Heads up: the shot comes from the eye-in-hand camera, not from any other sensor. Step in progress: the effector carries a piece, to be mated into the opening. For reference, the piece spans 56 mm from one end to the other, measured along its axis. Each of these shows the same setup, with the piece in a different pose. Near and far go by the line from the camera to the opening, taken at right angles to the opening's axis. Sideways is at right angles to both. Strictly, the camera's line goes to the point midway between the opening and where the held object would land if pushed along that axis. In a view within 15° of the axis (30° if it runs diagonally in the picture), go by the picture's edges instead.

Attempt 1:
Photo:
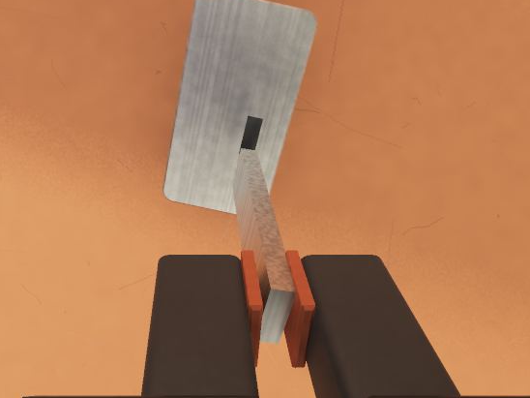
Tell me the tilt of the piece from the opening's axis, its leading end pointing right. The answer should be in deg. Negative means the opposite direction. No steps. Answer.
-4
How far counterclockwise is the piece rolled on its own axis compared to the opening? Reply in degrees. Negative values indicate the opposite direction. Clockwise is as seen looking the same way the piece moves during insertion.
2
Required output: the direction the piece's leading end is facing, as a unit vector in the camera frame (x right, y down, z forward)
[0.00, -0.56, 0.83]

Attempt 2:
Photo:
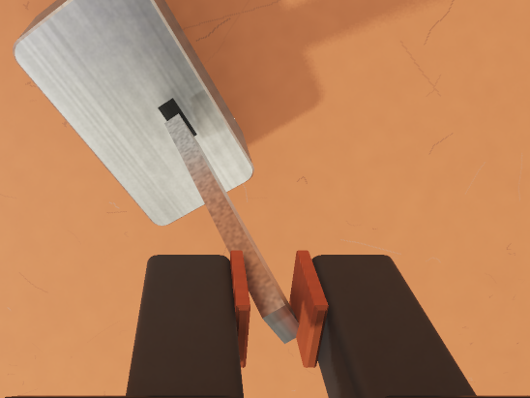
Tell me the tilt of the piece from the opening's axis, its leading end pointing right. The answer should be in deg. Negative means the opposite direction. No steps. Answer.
-13
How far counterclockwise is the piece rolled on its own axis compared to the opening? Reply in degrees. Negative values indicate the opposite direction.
-2
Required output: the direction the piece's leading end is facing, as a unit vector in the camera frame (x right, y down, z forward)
[-0.30, -0.70, 0.65]

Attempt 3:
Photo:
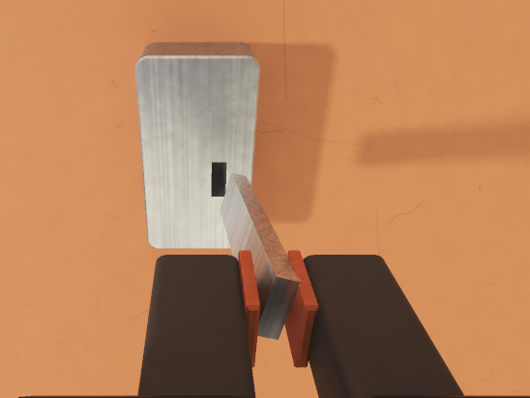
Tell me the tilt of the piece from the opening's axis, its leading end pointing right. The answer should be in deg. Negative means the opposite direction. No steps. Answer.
-4
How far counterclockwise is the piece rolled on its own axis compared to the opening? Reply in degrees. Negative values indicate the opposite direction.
-15
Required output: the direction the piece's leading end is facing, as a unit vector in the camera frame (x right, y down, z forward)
[-0.05, -0.44, 0.90]

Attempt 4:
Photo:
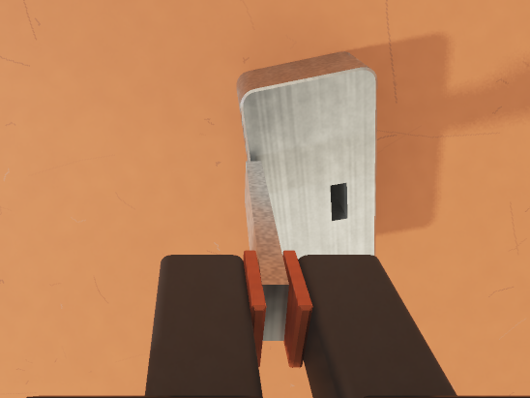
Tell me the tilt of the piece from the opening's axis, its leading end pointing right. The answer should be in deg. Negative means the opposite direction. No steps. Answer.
0
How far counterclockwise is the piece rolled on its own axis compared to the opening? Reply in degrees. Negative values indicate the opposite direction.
-10
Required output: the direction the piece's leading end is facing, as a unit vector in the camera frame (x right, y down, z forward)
[0.05, -0.50, 0.86]

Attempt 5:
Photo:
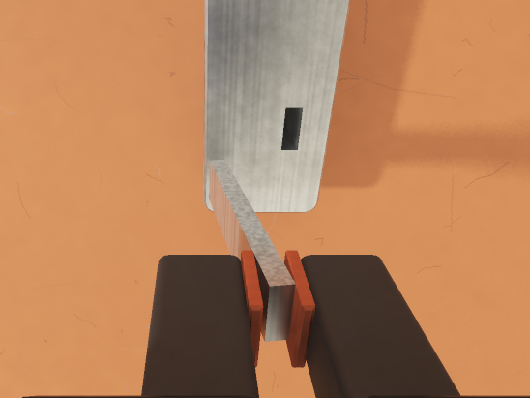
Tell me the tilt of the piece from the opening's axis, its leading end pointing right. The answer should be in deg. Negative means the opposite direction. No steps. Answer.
-8
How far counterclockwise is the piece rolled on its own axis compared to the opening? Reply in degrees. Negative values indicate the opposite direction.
0
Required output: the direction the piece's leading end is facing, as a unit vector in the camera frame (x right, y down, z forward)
[-0.13, -0.51, 0.85]

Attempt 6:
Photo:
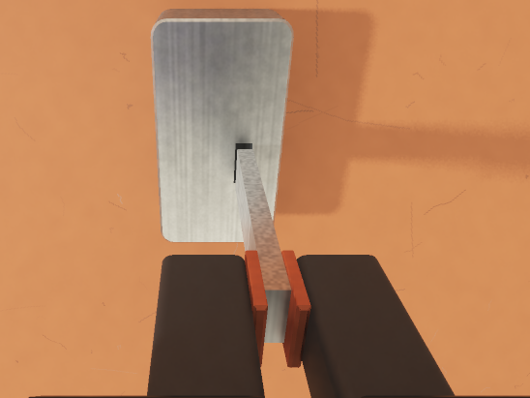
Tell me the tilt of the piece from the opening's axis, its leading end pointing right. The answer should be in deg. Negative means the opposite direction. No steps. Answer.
0
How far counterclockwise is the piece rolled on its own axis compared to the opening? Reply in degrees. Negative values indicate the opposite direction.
0
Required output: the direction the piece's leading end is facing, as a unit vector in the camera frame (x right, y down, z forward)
[0.00, -0.56, 0.83]

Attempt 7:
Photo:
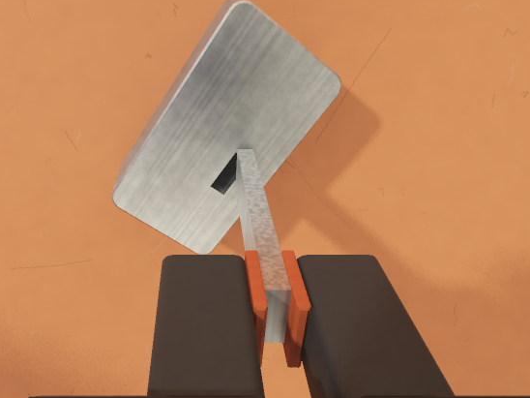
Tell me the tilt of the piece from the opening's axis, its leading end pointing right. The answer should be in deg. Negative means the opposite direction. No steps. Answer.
3
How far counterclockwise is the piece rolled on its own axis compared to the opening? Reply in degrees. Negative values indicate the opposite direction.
35
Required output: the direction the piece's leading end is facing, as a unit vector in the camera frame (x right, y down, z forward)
[0.00, -0.56, 0.83]

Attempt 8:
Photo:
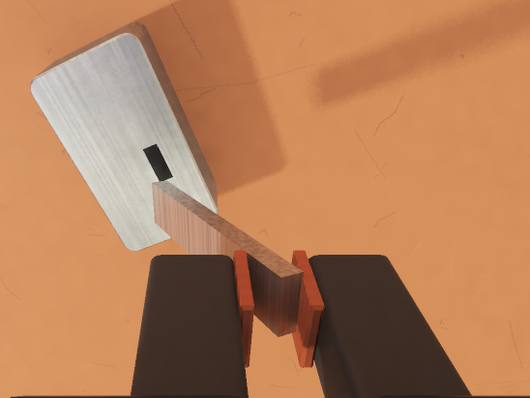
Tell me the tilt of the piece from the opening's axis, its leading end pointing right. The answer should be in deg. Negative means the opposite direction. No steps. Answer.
-22
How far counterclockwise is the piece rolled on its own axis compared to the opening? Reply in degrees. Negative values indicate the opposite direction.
-23
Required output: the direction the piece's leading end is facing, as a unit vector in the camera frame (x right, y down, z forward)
[-0.41, -0.39, 0.83]
